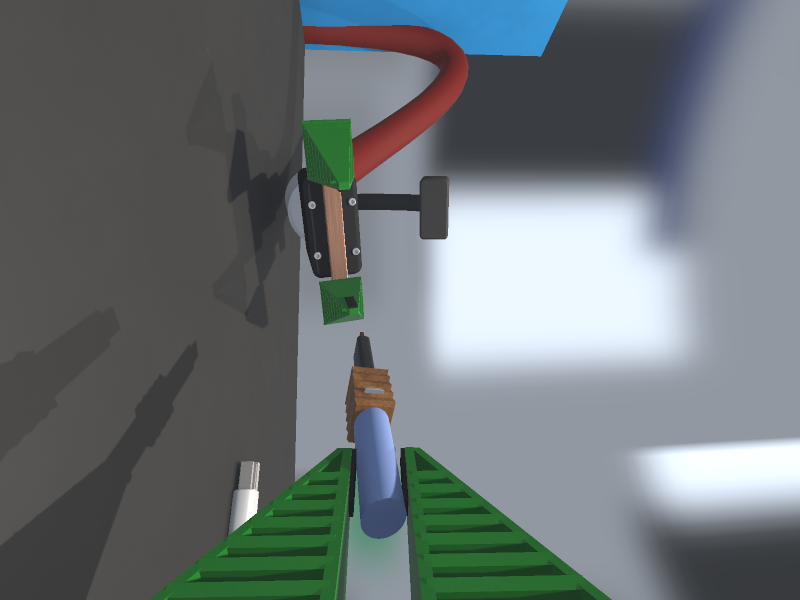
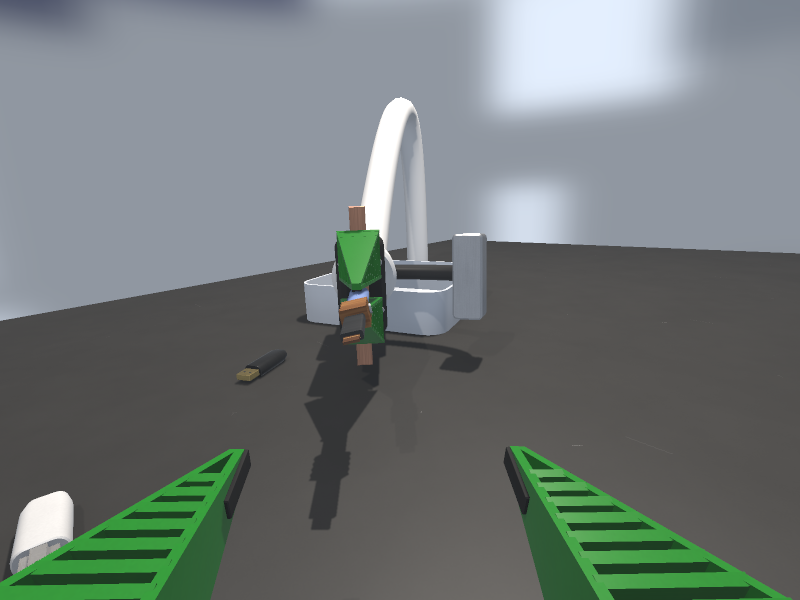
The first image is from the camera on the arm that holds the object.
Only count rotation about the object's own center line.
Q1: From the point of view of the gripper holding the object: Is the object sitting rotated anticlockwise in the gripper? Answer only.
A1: No
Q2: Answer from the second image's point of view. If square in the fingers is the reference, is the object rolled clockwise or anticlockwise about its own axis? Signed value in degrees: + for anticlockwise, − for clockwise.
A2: 10.6
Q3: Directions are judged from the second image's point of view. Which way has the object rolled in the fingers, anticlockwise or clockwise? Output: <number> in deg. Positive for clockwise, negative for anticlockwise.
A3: -10.6
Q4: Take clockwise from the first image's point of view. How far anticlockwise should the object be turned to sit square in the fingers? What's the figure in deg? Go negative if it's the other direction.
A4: 10.6
